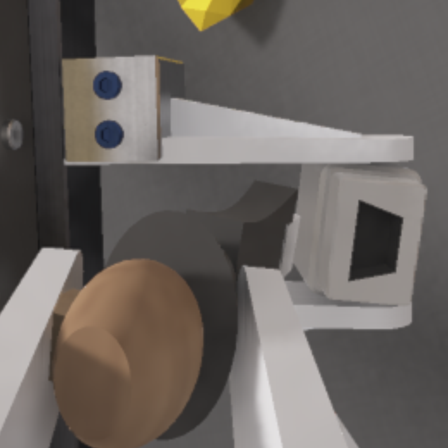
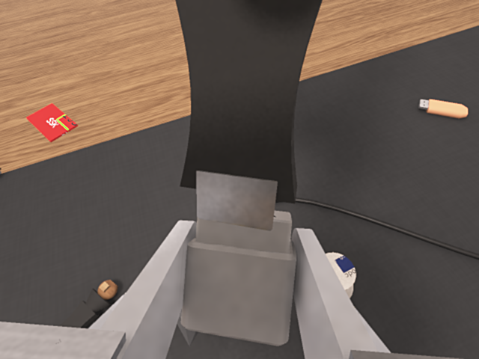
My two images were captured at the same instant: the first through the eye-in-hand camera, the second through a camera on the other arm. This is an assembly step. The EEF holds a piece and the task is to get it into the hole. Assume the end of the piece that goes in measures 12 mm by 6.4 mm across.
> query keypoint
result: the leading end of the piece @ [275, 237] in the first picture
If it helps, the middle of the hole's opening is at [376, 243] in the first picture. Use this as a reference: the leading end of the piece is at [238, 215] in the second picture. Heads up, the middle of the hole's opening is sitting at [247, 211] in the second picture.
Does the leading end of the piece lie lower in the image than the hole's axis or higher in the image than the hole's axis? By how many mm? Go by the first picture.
higher, 1.2 mm

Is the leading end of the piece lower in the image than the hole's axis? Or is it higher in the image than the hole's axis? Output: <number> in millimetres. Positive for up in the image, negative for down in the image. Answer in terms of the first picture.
1.2

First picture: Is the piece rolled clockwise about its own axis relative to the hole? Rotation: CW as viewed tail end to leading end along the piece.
yes

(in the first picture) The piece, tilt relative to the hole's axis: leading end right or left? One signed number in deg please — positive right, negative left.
22

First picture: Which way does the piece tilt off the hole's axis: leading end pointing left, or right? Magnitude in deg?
right, 22°

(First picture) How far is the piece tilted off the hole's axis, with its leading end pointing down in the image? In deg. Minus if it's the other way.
1

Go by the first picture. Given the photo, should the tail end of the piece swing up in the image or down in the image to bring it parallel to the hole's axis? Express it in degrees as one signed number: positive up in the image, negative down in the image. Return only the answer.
-1
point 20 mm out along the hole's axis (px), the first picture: [424, 281]
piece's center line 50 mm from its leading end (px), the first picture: [122, 359]
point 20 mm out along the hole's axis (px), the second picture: [256, 118]
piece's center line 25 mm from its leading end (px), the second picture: [247, 48]
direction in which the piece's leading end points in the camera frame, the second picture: [-0.05, 0.91, 0.41]
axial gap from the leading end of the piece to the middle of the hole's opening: 1.5 mm
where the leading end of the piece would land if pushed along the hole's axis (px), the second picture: [237, 224]
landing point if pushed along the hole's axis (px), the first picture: [273, 235]

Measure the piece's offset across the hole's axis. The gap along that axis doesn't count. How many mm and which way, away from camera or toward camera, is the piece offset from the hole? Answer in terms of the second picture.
15.4 mm toward the camera.

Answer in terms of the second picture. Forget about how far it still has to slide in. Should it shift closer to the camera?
No

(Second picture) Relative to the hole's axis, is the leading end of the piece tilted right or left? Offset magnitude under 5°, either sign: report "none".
none

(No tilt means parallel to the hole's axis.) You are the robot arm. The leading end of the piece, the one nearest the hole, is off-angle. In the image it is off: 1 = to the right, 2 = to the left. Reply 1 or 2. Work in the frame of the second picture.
1
